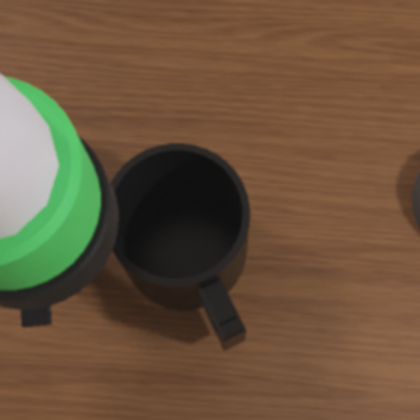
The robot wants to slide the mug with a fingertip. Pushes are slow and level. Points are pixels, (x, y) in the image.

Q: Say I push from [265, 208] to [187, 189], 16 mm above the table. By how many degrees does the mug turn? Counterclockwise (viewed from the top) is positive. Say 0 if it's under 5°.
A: 42
